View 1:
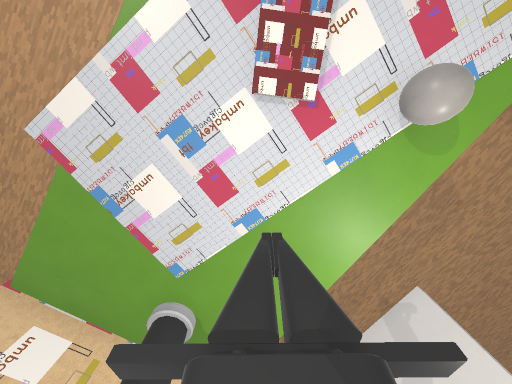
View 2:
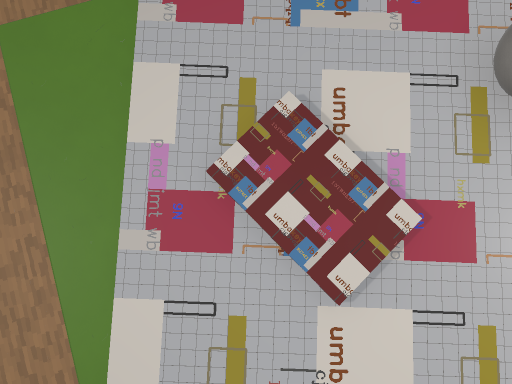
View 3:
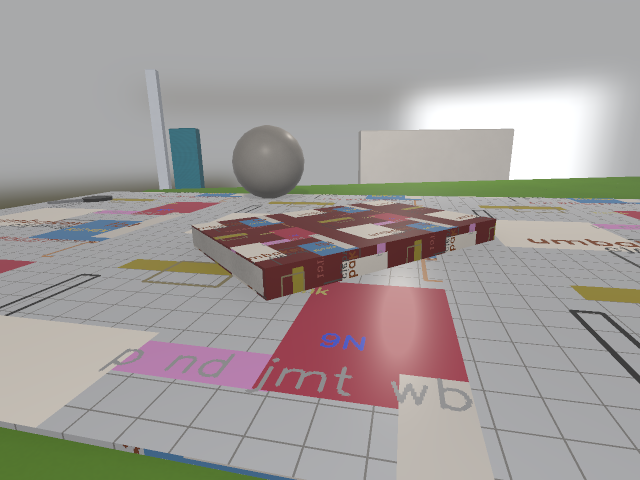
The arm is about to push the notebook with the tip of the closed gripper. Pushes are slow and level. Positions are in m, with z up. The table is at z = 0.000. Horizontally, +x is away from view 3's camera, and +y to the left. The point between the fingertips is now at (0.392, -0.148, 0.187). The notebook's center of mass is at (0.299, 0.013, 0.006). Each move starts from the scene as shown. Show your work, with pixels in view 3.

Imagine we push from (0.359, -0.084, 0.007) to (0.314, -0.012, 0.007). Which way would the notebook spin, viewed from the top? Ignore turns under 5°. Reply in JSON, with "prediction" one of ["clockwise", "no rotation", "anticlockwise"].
Center of mass: (345, 232)
Path: (480, 209) to (385, 224)
The line of the push goes through the center of mass.
That leaves almost no lever to turn it.
Answer: {"prediction": "no rotation"}

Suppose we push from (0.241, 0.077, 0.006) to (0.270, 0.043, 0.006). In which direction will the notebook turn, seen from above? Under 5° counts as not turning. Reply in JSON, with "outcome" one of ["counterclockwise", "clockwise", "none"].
Center of mass: (345, 232)
Path: (185, 270) to (282, 247)
Looking along the push, its line passes 0.001 m right of the center of mass.
That leaves almost no lever to turn it.
Answer: {"outcome": "none"}

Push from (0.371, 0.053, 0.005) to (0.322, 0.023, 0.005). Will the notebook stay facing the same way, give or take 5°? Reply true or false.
Center of mass: (345, 232)
Path: (282, 211) to (324, 225)
Looking along the push, its line passes 0.002 m left of the center of mass.
That leaves almost no lever to turn it.
Answer: true

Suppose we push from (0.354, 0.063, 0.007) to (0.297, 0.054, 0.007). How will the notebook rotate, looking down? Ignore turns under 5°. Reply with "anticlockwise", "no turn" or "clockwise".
Center of mass: (345, 232)
Path: (265, 212) to (265, 232)
Looking along the push, its line passes 0.042 m right of the center of mass.
Pushing on the right turns it counterclockwise.
Answer: anticlockwise
